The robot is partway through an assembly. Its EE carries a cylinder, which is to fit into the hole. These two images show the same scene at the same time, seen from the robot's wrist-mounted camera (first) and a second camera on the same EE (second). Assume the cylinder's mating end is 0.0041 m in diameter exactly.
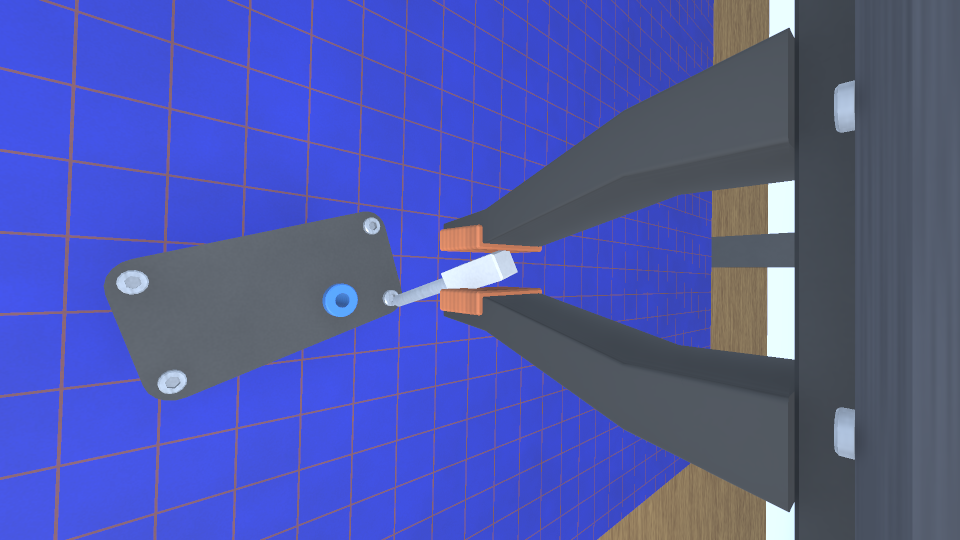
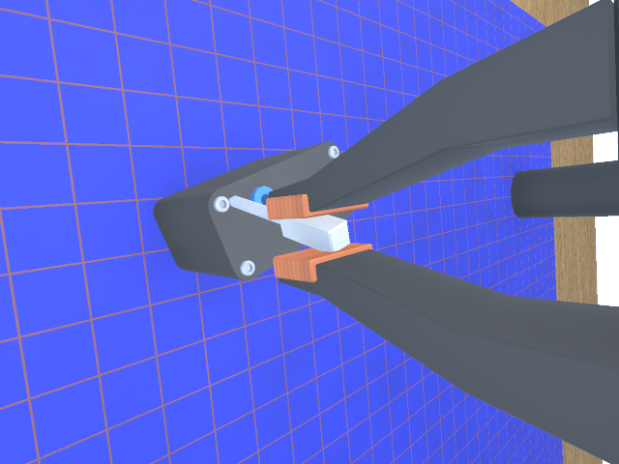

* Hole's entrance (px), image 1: x=342, y=300
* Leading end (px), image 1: x=394, y=302
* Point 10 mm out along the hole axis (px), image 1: x=355, y=302
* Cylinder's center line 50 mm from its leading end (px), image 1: x=492, y=267
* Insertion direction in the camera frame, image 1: [-0.67, 0.00, 0.74]
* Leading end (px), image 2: x=231, y=200
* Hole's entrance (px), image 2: x=266, y=199
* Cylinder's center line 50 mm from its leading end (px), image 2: x=327, y=233
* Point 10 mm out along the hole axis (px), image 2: x=281, y=198
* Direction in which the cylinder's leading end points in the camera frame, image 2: [-0.66, -0.24, 0.71]
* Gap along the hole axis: 0.0031 m
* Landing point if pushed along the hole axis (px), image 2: x=227, y=200
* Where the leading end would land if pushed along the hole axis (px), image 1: x=390, y=301

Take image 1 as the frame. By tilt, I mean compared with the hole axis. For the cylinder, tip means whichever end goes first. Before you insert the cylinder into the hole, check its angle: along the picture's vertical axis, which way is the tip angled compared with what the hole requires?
Down

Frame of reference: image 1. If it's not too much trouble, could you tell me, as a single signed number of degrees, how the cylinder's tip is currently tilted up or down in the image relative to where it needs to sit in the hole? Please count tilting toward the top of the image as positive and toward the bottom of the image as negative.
-14°

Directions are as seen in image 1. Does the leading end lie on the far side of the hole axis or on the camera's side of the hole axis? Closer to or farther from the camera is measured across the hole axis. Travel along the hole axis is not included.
Far side

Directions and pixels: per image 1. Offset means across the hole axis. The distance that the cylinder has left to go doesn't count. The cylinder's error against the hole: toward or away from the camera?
Away
